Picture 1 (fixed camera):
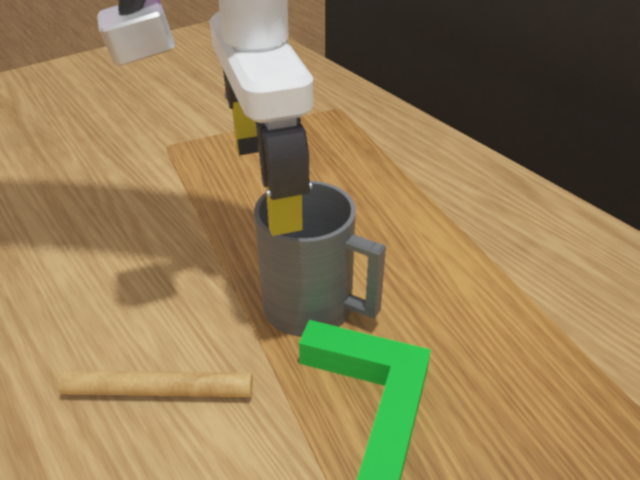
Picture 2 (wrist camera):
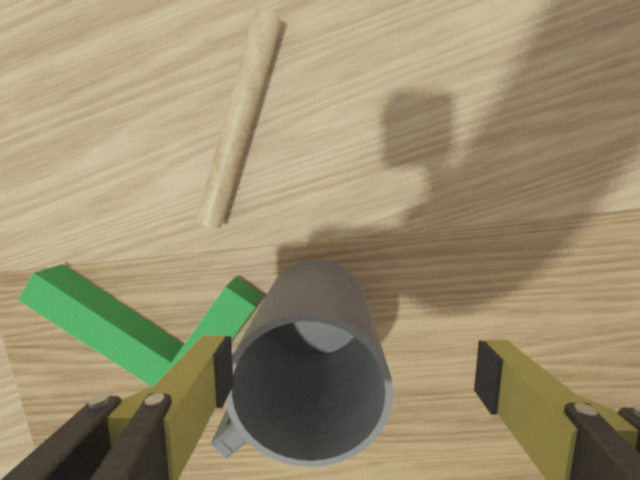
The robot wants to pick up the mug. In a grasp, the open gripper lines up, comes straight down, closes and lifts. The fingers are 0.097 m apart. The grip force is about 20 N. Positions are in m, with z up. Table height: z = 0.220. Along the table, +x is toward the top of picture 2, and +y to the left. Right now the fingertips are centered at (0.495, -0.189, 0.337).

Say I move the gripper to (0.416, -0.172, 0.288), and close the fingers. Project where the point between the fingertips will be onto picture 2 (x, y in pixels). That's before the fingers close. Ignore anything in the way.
(315, 439)

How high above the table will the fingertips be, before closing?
0.068 m

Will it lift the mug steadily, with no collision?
No.

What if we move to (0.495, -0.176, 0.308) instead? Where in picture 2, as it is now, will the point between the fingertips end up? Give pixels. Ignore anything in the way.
(321, 330)

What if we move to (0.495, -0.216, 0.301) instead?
(401, 325)
